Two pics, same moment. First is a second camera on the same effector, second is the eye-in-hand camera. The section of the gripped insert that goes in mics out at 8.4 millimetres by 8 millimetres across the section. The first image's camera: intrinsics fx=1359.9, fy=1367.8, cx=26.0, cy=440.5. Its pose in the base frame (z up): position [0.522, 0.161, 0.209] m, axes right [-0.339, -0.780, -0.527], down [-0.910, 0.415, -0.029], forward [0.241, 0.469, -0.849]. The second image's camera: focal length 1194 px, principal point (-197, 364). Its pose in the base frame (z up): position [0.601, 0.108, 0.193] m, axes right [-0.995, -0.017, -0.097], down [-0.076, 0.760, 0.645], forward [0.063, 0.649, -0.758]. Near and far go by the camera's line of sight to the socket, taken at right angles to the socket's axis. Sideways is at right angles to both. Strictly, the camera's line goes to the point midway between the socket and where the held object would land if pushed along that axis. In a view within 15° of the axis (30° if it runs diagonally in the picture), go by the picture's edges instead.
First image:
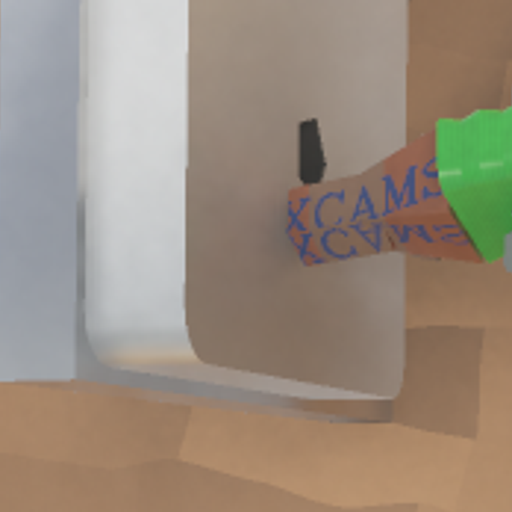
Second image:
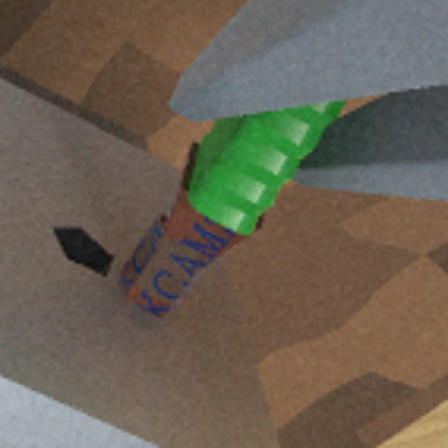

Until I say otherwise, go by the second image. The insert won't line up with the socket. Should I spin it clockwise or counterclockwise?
Spin it 16° counterclockwise.

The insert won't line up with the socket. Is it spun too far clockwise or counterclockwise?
It's spun 16° too far clockwise.

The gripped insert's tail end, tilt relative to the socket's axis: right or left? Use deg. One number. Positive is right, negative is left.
-5
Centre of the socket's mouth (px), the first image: (311, 156)
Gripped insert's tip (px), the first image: (299, 226)
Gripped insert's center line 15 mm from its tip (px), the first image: (440, 198)
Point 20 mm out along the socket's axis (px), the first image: (498, 135)
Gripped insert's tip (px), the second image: (146, 295)
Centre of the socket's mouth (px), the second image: (84, 249)
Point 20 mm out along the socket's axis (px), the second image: (182, 124)
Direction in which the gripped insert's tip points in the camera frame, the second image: [-0.34, 0.69, 0.64]
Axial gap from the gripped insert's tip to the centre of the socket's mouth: 0.5 mm
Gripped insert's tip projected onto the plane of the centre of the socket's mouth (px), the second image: (144, 298)
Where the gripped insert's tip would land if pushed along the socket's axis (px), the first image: (295, 226)
